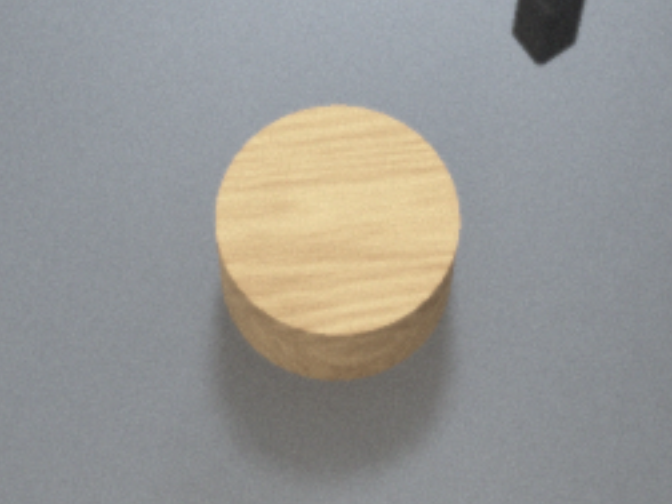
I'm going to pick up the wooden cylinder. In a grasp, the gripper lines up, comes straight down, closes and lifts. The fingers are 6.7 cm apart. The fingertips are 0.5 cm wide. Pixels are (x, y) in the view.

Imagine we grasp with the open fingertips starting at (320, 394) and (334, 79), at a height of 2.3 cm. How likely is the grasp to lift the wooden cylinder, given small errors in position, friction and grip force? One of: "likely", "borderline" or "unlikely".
likely
